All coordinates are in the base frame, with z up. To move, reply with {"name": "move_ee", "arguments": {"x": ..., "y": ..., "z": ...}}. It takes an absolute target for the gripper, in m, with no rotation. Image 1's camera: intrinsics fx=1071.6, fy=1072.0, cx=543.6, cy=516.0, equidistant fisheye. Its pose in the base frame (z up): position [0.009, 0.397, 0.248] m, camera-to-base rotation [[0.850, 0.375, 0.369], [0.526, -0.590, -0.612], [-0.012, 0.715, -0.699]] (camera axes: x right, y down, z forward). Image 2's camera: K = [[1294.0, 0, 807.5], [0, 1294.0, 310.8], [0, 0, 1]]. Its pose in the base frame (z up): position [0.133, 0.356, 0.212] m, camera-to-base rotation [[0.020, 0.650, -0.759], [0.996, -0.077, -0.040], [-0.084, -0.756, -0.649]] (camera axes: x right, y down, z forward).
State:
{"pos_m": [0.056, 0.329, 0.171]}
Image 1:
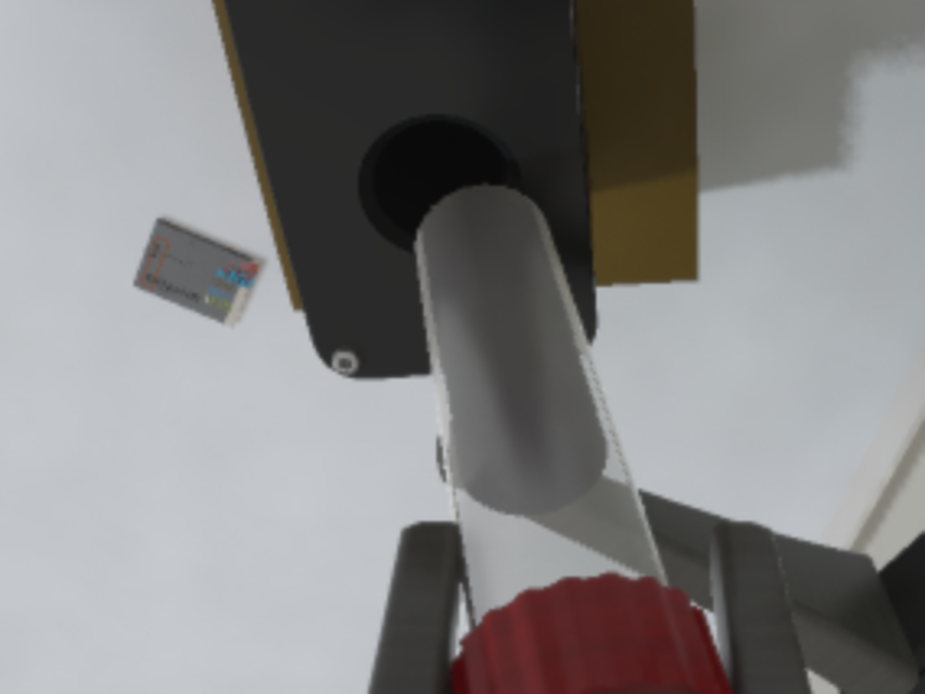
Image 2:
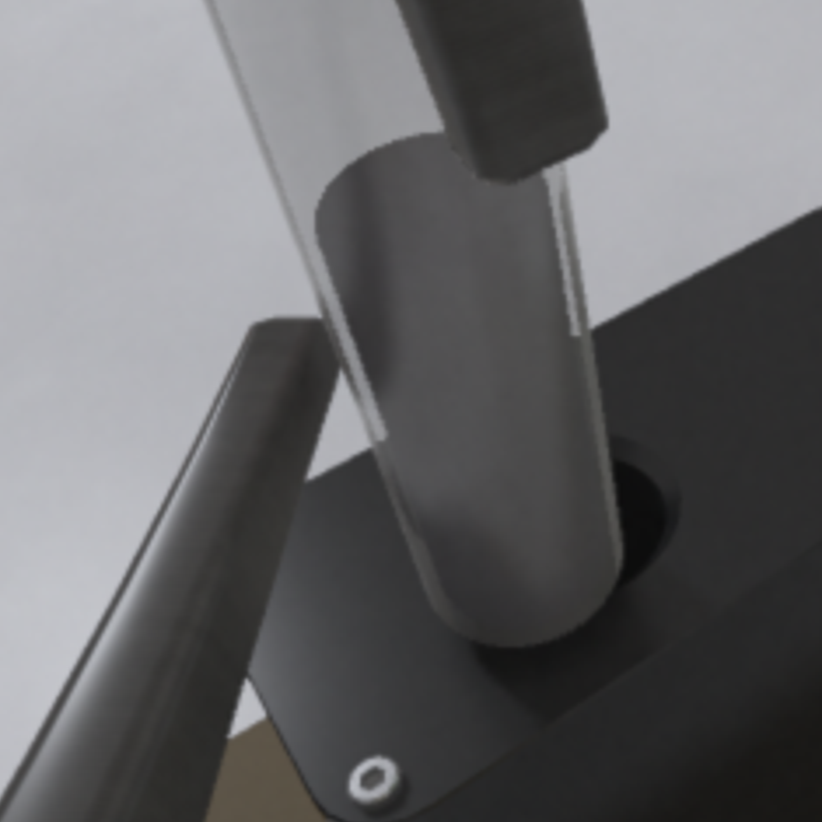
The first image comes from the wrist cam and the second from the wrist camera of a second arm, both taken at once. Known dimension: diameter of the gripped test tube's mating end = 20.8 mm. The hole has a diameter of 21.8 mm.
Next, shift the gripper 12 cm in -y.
{"name": "move_ee", "arguments": {"x": 0.056, "y": 0.209, "z": 0.171}}
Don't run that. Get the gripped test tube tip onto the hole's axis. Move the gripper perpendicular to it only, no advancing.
{"name": "move_ee", "arguments": {"x": 0.047, "y": 0.332, "z": 0.171}}
